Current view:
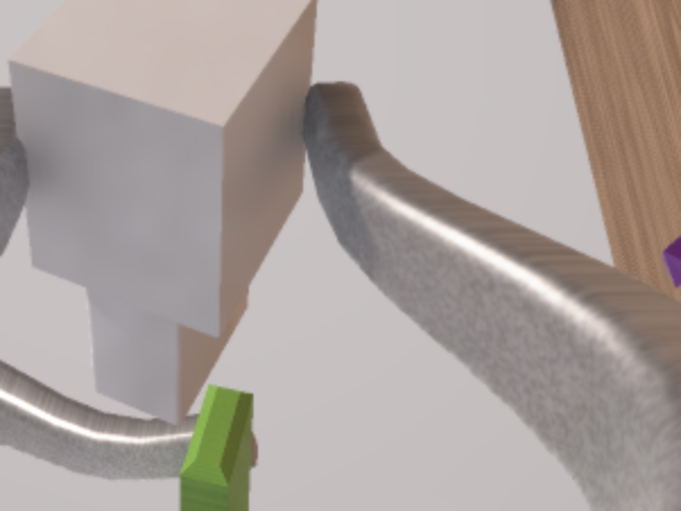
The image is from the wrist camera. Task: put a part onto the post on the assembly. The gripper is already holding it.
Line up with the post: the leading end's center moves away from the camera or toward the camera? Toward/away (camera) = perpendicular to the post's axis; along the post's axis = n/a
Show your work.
Leading end at [173, 346], post at [218, 425]
Gap along the axis ≈ 14.3 mm
Pushed straight on, it lands at [173, 413]
Its miss has a component of 11.3 px away from the camera
Scale that way ≈ 5.4 px/mm
Offset = 11.3 / 5.4 = 2.1 mm
=> Toward
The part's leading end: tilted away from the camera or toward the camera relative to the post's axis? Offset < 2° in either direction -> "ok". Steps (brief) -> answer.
Leading end at [173, 346]
50 mm back along its center line: [169, 74]
If it were straight, that would be at [171, 56]
The difference has a component of 16.9 px toward the camera
At about 4.65 px/mm, that's 16.9 / 4.65 = 3.6 mm
Its tail end leans asin(3.6 / 50) = 4° that way, so its leading end points away from the camera
=> Away
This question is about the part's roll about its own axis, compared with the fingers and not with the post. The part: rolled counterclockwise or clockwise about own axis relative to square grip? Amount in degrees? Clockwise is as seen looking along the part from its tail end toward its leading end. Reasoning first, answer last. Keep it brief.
Across its leading end, its midline runs from [131, 329] to [216, 363]
Square in the fingers, that would run from [125, 347] to [220, 345]
So it's rolled about 27° clockwise
=> Clockwise, 27°
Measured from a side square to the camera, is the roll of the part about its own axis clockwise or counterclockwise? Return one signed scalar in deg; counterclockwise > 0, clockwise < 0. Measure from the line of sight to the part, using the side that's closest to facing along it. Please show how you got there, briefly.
Across its leading end, its midline runs from [131, 329] to [216, 363]
Square to the camera, that would run from [125, 347] to [220, 345]
So it's rolled about 27° clockwise
=> -27
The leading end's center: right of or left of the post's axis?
Left
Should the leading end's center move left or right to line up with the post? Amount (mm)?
Right, 6.7 mm
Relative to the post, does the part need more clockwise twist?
No.
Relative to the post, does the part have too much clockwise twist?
Yes.
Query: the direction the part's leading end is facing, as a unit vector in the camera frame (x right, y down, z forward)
[0.02, 0.80, 0.60]
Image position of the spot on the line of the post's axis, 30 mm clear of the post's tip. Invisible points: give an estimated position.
[221, 277]
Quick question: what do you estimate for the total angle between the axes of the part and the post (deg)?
4°
